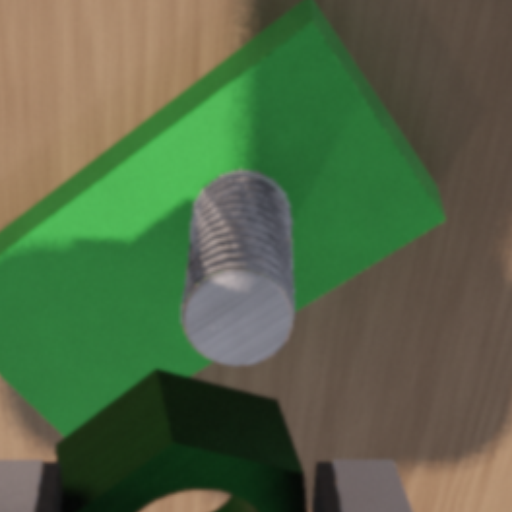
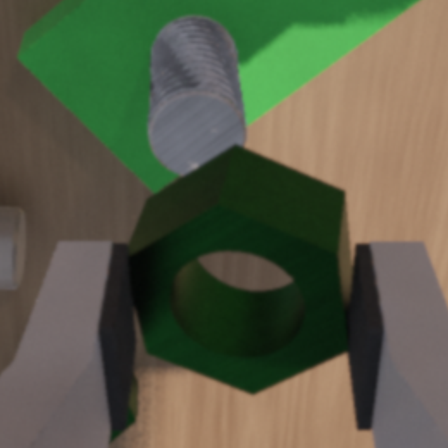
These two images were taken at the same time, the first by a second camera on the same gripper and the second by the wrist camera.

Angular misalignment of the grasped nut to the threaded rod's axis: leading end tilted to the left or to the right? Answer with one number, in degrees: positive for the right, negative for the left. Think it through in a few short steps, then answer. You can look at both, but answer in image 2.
Leading end at (252, 241)
10 mm back along its center line: (243, 278)
If it were straight, that would be at (256, 277)
The difference has a component of 13.1 px to the left
At about 6.43 px/mm, that's 13.1 / 6.43 = 2.0 mm
Its rear end leans asin(2.0 / 10) = 12° that way, so its leading end points to the right
So: 12
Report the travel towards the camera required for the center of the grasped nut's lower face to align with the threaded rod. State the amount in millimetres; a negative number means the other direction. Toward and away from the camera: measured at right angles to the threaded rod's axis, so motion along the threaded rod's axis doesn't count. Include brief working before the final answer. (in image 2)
Image 2: leading end at (252, 241), threaded rod at (197, 137)
Image 1: leading end at (175, 470), threaded rod at (237, 321)
Let g be the gap along the axis, d the offset away from image 2's camera, and s the offset to the right in image 2
s ≈ 8.1 mm
In image 2 it looks 17.2 mm out along the axis: 0.48 g + 0.88 d - 0.04 s = 17.2
In image 1 it looks 21.9 mm out along the axis: 0.53 g - 0.84 d + 0.06 s = 21.9
Solving: g = 38.6 mm, d = -1.1 mm
So: -1.1
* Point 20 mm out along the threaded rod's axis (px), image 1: (234, 389)
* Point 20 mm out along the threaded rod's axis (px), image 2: (200, 190)
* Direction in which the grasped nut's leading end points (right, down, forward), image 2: [0.14, -0.61, 0.78]
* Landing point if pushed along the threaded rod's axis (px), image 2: (238, 129)
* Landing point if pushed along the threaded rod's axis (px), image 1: (190, 327)
